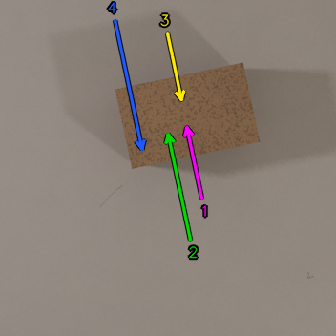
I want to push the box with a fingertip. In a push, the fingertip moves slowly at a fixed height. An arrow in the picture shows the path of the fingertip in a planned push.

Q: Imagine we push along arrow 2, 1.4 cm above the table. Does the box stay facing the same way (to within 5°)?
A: No.
